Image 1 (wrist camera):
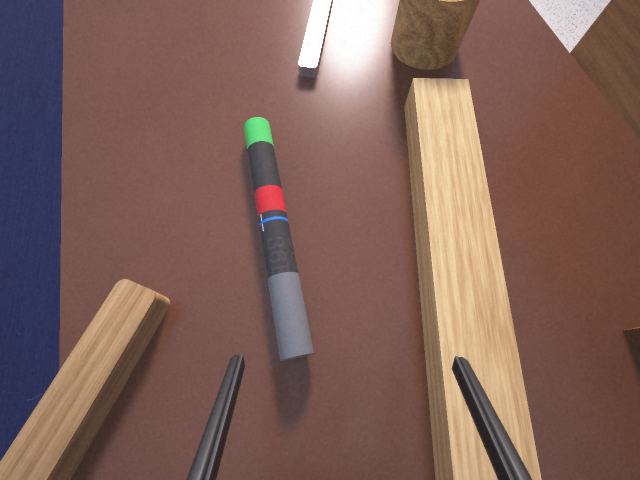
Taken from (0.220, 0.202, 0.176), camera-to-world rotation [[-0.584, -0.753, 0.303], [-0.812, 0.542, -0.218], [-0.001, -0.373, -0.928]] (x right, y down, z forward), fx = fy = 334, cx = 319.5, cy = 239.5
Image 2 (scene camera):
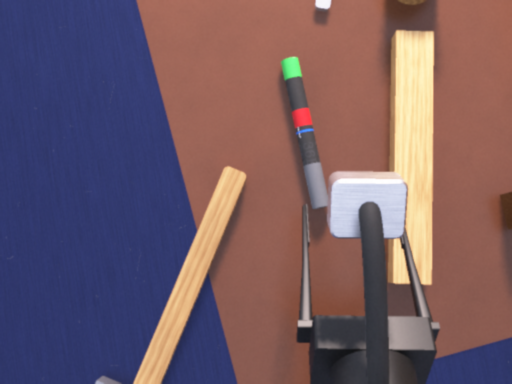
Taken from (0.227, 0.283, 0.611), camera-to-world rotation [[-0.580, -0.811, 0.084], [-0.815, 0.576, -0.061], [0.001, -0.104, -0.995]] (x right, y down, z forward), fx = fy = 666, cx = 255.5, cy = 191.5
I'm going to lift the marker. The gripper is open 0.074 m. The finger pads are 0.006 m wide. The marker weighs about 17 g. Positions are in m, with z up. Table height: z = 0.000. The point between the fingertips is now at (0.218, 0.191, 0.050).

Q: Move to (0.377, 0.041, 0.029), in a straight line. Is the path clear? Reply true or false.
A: false

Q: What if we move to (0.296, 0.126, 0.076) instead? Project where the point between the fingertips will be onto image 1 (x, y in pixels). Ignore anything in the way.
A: (362, 85)

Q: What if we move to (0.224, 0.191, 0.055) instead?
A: (338, 344)

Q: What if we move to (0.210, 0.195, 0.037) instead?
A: (350, 386)

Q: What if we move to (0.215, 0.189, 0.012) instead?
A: (349, 366)

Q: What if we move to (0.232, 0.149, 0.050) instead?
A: (411, 264)

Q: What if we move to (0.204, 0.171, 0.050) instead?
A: (416, 357)
